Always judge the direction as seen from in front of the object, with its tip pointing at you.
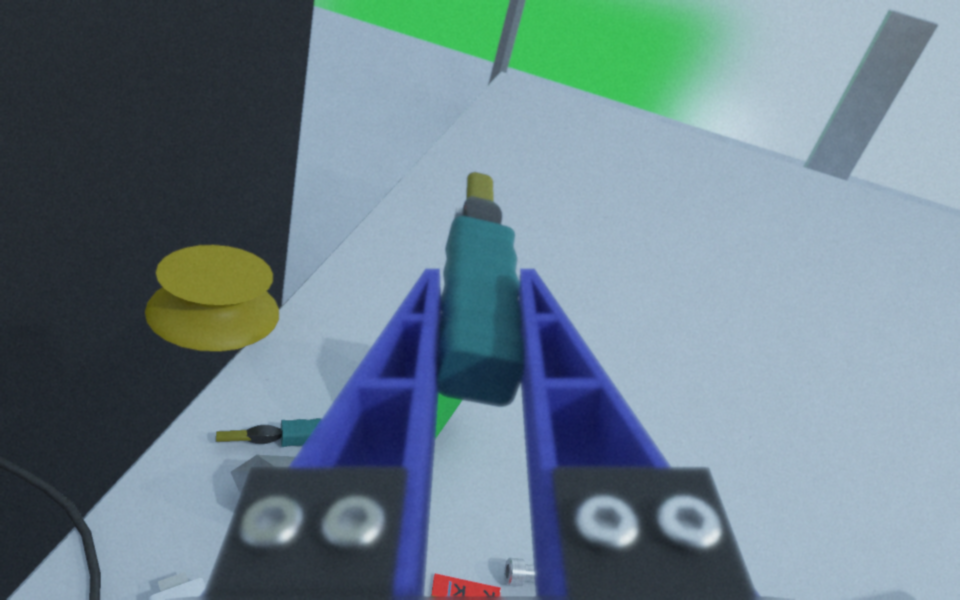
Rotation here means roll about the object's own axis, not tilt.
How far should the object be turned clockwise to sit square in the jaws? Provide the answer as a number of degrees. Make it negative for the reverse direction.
14

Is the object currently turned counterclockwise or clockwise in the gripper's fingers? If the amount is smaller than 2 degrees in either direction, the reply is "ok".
Counterclockwise
